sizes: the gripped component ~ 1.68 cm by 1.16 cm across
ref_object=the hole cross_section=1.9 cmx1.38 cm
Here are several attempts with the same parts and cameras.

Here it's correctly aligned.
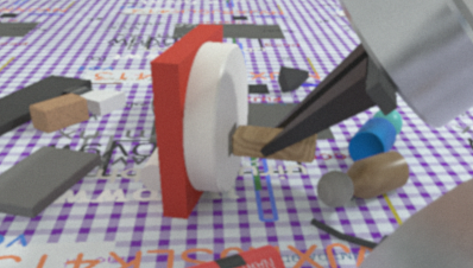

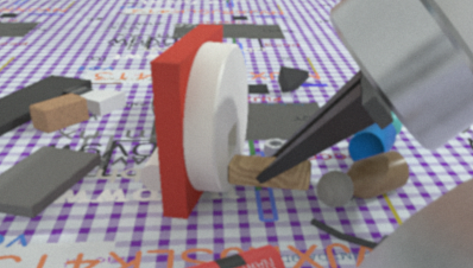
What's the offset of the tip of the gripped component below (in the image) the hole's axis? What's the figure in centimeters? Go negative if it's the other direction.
1.50
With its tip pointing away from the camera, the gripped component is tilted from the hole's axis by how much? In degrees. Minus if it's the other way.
-1
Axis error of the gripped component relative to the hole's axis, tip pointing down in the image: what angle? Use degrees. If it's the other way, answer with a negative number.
1
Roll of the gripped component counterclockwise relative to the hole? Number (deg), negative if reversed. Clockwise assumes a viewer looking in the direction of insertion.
-6
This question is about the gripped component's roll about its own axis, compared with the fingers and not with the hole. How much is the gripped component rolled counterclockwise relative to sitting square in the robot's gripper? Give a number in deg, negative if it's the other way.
2
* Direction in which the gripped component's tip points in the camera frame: [-0.99, -0.09, 0.10]

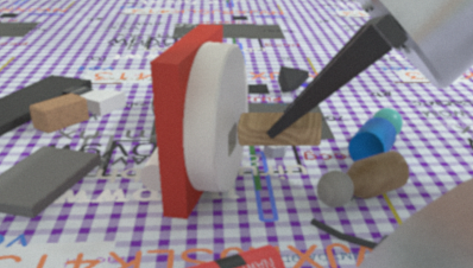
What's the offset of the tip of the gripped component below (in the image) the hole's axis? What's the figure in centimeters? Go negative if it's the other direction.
-0.59
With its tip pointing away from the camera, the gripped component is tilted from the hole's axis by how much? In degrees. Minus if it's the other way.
-2
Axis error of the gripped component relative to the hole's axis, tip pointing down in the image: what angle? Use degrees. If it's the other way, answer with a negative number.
5
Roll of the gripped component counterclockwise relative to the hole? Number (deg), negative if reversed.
7
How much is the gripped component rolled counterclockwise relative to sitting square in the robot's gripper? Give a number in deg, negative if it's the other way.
19
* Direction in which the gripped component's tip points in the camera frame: [-1.00, -0.01, 0.09]

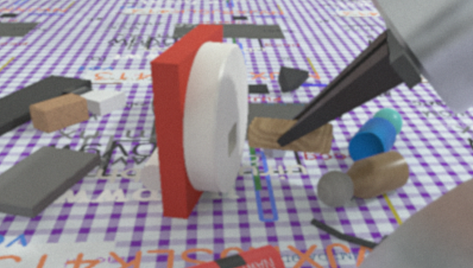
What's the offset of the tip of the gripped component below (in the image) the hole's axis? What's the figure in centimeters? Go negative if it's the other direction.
-0.49
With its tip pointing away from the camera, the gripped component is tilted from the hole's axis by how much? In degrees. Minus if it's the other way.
0
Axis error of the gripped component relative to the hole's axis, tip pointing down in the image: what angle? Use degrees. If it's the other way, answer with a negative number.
0
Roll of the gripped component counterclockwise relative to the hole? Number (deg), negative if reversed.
-3
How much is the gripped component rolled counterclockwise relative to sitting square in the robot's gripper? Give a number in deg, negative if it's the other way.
2
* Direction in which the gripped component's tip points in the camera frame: [-0.99, -0.10, 0.11]

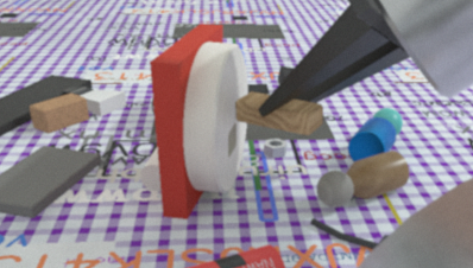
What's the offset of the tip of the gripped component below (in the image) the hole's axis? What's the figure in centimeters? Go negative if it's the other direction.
-1.76
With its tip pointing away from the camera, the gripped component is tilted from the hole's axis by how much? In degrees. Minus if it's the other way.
18
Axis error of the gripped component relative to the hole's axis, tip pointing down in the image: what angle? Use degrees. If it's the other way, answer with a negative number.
-6
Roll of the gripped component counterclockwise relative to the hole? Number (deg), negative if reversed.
1
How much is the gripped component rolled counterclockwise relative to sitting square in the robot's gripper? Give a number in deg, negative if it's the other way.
22
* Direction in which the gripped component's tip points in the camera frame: [-0.89, -0.23, 0.39]

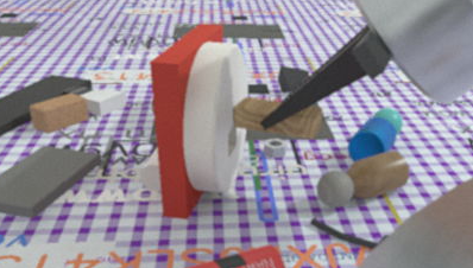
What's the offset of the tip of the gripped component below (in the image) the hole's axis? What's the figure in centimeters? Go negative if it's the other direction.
-1.43
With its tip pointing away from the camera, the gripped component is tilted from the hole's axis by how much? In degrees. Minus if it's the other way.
8
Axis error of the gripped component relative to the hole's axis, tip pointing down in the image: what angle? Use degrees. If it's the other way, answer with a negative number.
-3
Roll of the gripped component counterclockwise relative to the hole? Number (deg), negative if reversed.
-1
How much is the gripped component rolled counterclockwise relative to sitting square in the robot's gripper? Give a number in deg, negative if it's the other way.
0
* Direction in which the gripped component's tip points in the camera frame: [-0.96, -0.18, 0.24]

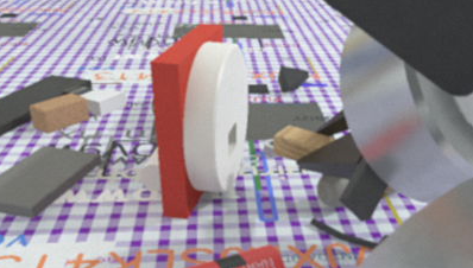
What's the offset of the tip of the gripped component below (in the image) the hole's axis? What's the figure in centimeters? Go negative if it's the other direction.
-0.25
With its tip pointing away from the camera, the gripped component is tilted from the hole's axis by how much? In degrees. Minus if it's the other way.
18
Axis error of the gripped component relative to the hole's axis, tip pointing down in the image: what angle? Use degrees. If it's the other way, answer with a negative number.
-10
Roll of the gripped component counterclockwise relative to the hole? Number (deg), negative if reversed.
1
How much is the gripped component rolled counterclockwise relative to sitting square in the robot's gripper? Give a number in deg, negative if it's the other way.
-26
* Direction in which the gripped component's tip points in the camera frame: [-0.87, -0.31, 0.39]

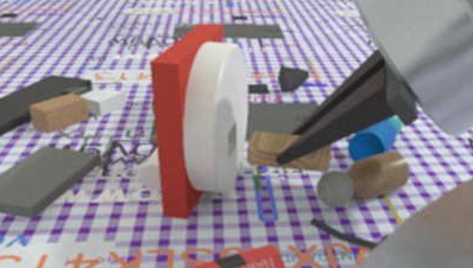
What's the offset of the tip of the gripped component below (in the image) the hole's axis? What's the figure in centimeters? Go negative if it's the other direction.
0.33
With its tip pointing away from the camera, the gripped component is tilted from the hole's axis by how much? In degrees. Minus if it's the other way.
0
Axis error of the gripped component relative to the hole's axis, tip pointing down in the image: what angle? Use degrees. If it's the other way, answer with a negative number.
0
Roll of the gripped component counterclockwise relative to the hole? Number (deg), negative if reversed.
8
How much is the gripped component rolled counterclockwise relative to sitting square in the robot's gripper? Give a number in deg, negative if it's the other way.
8
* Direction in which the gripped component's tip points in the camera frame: [-0.99, -0.11, 0.12]
